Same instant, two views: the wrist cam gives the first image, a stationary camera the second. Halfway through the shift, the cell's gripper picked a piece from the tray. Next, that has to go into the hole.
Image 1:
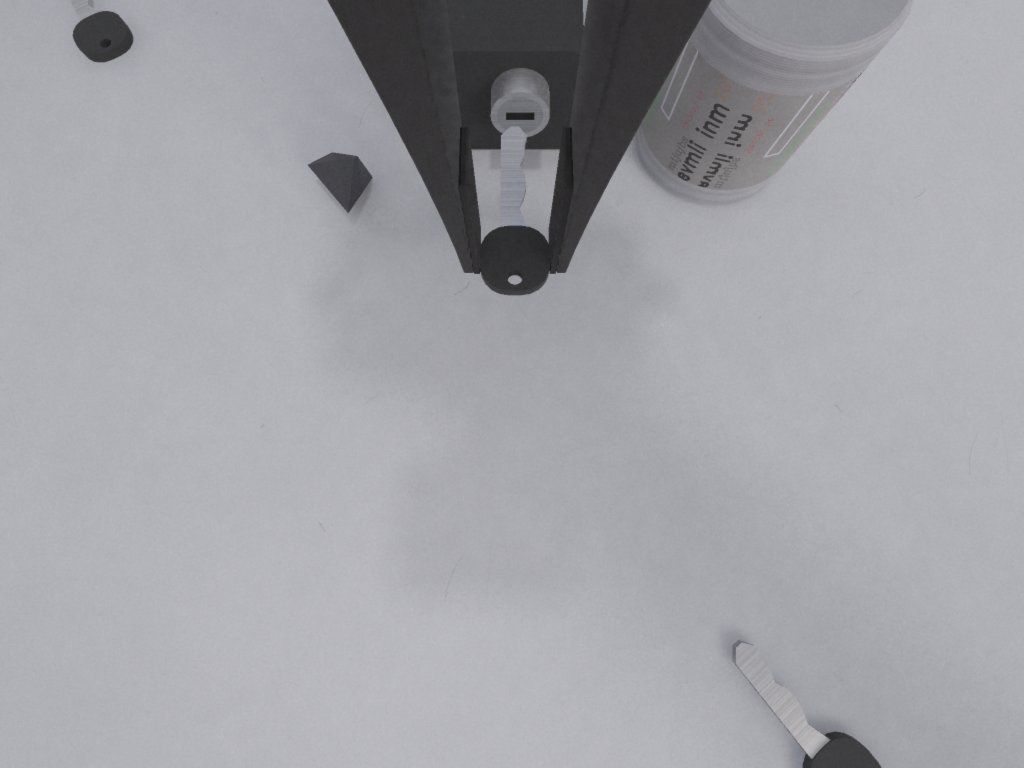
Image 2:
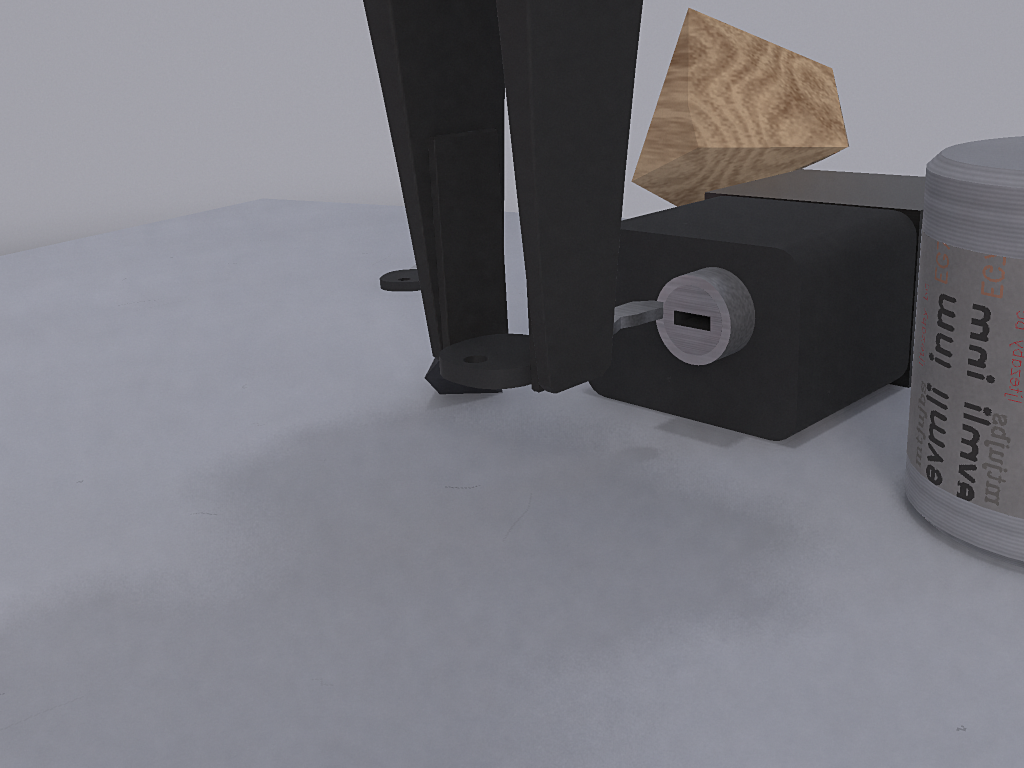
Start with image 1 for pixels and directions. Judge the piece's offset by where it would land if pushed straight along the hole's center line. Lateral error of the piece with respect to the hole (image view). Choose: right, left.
Left
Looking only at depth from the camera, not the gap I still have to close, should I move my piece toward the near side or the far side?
Toward the far side.
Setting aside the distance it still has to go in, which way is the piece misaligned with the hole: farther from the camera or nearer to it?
Nearer
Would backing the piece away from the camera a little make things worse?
No
